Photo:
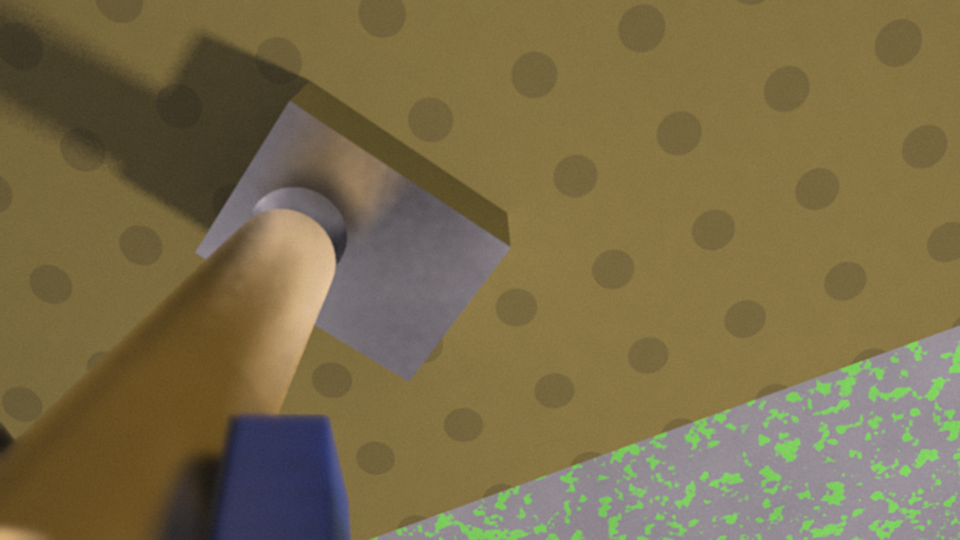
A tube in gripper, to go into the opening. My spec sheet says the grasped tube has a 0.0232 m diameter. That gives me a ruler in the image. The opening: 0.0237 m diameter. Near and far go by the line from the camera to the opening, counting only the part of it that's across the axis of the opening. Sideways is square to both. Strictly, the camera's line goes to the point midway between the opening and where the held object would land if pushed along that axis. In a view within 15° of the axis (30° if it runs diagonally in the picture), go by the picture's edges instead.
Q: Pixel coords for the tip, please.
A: (282, 260)

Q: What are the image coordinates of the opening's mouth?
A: (297, 234)

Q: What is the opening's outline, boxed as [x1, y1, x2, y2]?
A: [247, 187, 346, 280]

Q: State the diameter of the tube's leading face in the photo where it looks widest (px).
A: 107

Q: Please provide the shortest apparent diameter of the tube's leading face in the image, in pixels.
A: 101

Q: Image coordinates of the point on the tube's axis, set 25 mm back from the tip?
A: (262, 290)

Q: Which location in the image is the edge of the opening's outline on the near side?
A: (320, 194)

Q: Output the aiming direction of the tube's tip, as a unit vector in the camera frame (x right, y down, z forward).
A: [-0.06, -0.24, 0.97]

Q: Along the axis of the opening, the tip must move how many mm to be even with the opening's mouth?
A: 17.6 mm

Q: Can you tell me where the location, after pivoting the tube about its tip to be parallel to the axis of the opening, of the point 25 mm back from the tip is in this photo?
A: (256, 307)

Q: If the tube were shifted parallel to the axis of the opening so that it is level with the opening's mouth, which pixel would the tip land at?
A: (297, 234)

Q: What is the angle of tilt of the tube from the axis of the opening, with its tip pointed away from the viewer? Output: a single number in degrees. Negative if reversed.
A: 8.4

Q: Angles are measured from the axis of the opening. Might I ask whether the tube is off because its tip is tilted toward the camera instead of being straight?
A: No

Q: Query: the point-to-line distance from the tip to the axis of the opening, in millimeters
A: 0.1
